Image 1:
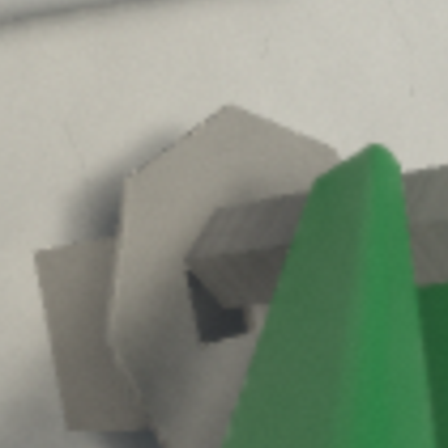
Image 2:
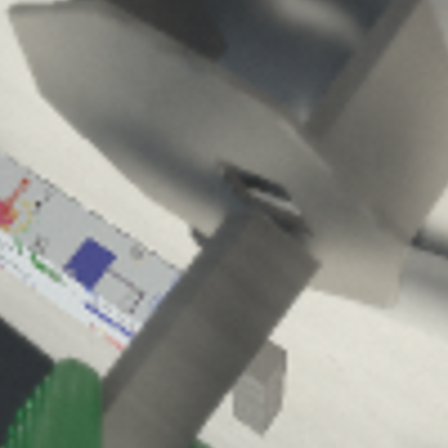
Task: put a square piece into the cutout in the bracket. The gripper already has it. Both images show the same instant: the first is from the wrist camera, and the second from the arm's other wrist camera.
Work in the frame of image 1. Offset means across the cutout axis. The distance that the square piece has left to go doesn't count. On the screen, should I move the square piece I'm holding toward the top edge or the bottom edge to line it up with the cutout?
bottom
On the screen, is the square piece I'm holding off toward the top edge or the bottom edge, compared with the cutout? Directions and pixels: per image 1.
top
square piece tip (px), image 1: x=220, y=258
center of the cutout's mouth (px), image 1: x=222, y=301
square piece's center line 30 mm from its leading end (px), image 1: x=395, y=231
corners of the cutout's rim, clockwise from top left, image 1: x=186, y=271, x=242, y=258, x=255, y=331, x=200, y=347
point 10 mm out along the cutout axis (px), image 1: x=273, y=295
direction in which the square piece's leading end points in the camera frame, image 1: [-0.79, 0.15, 0.59]
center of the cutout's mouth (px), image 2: x=262, y=195
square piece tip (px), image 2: x=274, y=237
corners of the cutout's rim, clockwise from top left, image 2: x=211, y=156, x=282, y=186, x=312, y=235, x=243, y=204
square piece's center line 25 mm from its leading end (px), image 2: x=144, y=411
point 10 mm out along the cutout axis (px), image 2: x=212, y=266
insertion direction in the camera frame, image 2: [0.58, -0.77, 0.25]
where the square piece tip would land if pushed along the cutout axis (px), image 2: x=283, y=224
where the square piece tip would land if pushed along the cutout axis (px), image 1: x=211, y=259
